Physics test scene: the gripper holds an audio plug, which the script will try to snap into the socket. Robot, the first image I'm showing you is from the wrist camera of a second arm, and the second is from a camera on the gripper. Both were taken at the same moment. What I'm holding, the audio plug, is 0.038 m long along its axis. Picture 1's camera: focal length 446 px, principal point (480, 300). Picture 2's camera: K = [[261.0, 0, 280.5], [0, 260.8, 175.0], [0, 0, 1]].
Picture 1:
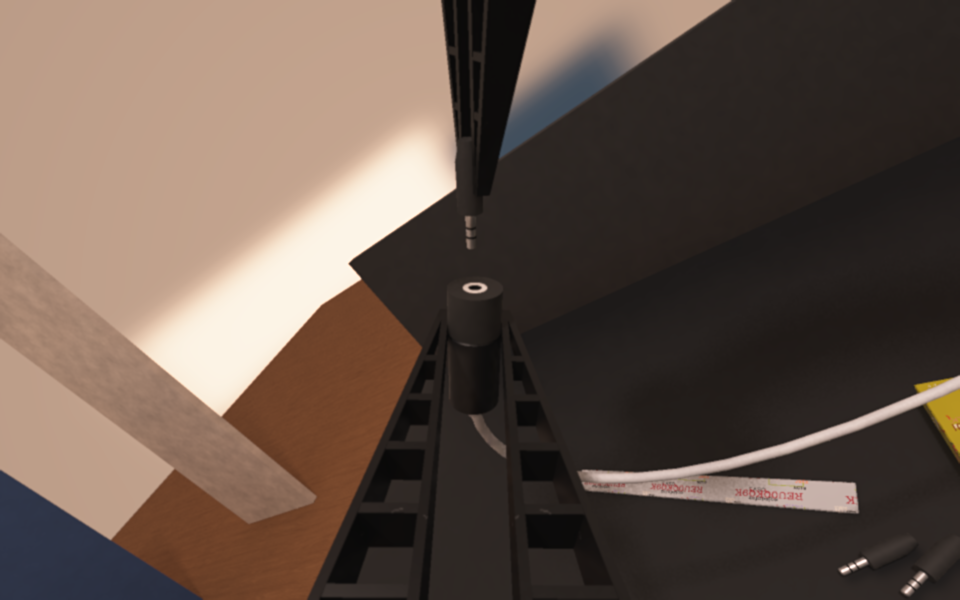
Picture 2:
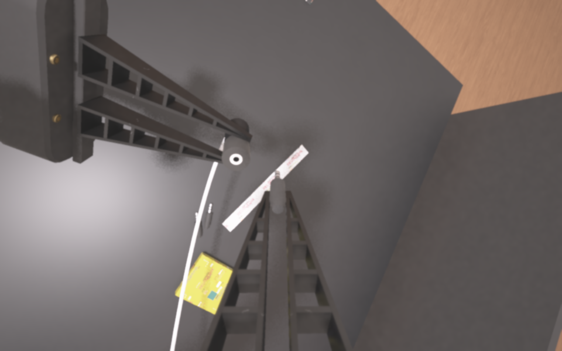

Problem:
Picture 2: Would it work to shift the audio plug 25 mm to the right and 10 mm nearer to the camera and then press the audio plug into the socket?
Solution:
Not yet. That move goes the wrong way. Swing the audio plug's tail end 5 degrees to the right and 5 degrees further from the camera, pivoting on its tip. Shift the audio plug 25 mm to the left and 10 mm nearer to the camera. Then guide it straight in.

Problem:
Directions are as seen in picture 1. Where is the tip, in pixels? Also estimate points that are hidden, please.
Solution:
(471, 248)

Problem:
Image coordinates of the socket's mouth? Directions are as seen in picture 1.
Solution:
(475, 287)

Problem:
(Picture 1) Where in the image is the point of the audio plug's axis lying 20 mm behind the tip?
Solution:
(469, 194)

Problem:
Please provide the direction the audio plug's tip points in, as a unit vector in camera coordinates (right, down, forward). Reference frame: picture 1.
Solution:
[0.03, 0.83, 0.55]

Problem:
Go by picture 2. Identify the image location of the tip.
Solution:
(277, 172)

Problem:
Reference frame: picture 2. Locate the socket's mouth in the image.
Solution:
(236, 159)

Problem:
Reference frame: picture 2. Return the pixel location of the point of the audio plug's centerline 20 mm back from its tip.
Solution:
(277, 189)

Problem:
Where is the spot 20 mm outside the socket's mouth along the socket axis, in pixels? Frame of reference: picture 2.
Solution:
(235, 178)

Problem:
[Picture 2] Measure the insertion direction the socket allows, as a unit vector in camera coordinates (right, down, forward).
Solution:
[-0.11, -0.58, 0.80]

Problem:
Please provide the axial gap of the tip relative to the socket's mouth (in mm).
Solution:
3 mm

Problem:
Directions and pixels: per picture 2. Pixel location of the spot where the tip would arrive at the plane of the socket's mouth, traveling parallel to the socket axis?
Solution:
(276, 169)

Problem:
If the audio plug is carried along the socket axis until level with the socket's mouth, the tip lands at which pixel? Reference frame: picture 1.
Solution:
(471, 256)

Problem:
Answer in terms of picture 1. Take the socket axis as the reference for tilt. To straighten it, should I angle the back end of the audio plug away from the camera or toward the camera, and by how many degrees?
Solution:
Away from the camera, 7 degrees
